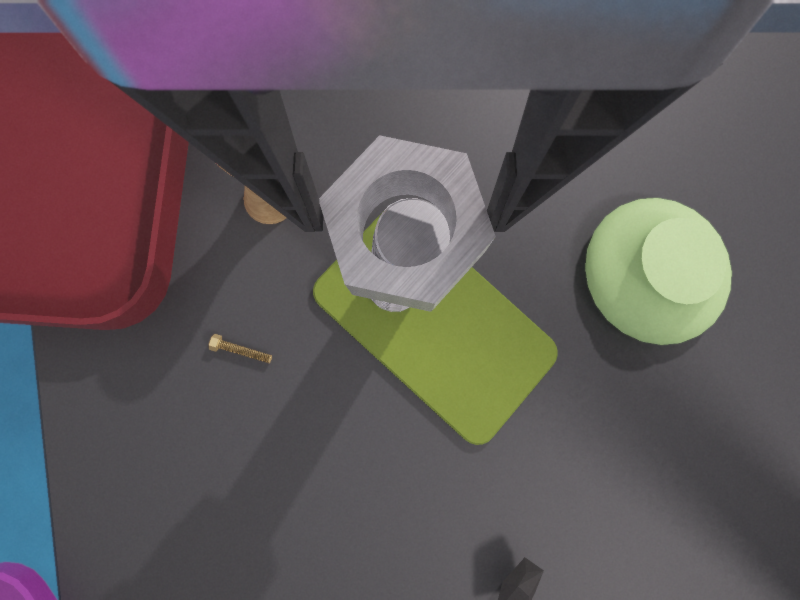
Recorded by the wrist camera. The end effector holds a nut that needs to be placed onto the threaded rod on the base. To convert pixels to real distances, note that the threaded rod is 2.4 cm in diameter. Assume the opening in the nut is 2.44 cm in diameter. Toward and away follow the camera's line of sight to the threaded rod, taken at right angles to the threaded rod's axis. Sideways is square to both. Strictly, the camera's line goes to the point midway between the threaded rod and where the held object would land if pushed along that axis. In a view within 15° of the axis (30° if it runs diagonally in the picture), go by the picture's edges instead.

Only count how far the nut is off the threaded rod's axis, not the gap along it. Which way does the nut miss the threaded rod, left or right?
left
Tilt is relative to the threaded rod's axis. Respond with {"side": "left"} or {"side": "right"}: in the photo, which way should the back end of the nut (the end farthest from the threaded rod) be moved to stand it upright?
{"side": "right"}
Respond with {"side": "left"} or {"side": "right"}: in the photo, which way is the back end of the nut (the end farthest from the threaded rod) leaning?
{"side": "left"}
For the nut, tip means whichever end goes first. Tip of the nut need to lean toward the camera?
Yes
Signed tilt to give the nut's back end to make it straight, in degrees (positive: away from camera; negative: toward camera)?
+3.4°
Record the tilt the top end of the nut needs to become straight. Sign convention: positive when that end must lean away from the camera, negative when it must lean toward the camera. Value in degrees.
3.4°
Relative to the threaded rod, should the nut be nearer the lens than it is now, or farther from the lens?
Farther
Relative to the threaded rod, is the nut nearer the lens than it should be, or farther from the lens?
Nearer
